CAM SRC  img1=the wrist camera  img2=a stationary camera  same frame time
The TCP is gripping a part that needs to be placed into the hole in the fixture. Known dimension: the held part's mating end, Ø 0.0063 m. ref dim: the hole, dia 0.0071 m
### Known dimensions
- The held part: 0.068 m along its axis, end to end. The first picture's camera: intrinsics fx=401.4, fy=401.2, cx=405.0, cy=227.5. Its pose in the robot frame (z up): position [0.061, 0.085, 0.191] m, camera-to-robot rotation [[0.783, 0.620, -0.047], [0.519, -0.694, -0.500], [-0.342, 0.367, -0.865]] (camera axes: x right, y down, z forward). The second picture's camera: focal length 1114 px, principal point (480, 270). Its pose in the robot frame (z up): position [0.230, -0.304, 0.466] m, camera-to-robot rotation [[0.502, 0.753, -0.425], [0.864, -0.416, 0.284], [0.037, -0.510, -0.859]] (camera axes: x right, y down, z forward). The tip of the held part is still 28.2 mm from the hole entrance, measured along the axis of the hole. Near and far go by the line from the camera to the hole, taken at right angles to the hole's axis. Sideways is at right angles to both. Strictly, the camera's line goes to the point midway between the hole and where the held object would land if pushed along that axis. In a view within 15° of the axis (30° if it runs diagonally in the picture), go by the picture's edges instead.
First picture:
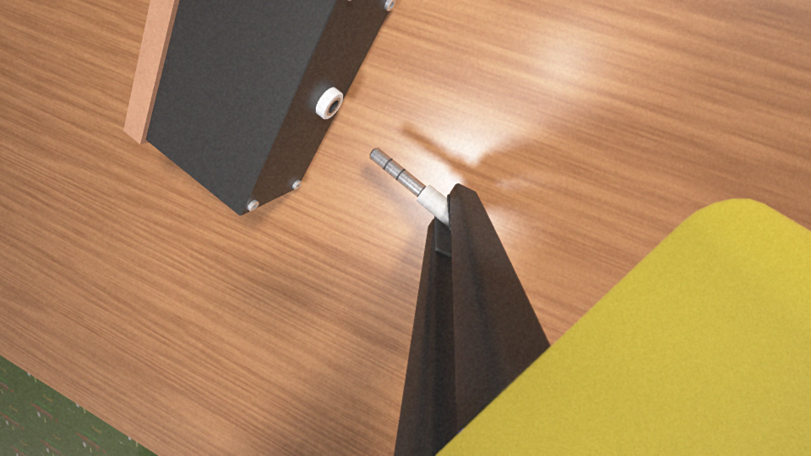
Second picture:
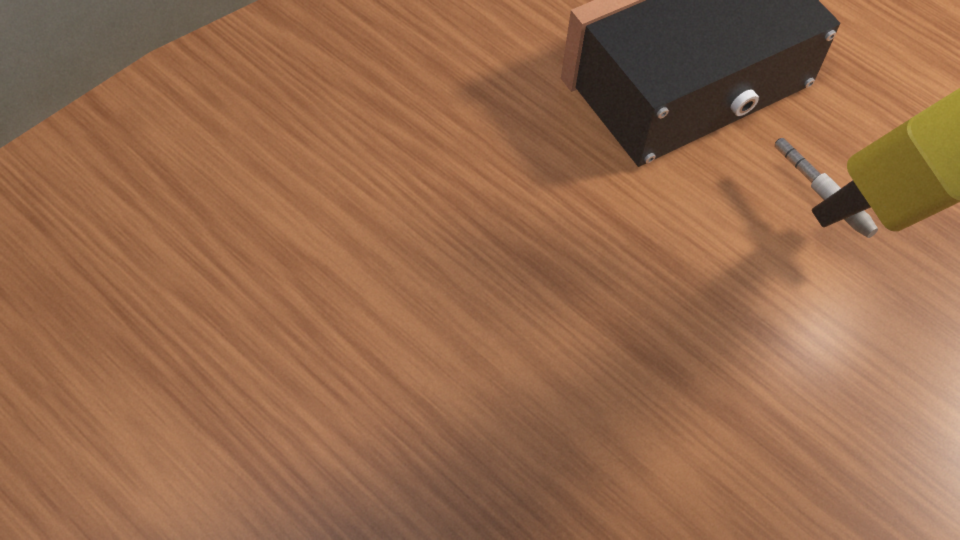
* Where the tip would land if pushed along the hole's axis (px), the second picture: (744, 102)
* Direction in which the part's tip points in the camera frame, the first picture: [-0.76, -0.63, 0.14]
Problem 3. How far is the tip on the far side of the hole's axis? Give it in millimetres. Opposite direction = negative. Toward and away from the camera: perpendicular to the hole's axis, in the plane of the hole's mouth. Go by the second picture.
-6.0
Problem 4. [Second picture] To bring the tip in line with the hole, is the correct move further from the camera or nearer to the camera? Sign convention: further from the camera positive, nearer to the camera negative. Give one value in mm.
6.0
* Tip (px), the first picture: (372, 151)
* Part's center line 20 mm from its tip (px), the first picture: (406, 179)
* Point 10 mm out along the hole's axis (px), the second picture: (759, 119)
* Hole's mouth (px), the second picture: (747, 106)
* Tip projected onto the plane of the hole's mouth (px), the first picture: (324, 114)
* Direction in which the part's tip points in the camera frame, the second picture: [-0.52, -0.69, 0.50]
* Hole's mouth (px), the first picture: (333, 106)
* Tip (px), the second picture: (778, 141)
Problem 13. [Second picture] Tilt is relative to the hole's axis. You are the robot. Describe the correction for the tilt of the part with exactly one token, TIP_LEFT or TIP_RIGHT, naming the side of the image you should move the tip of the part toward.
TIP_RIGHT
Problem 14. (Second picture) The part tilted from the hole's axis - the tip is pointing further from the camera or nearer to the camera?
Further
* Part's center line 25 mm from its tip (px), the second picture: (811, 174)
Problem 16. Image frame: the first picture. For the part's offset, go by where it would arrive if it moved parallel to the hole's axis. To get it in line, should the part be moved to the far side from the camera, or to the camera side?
To the far side from the camera, 3.0 mm.
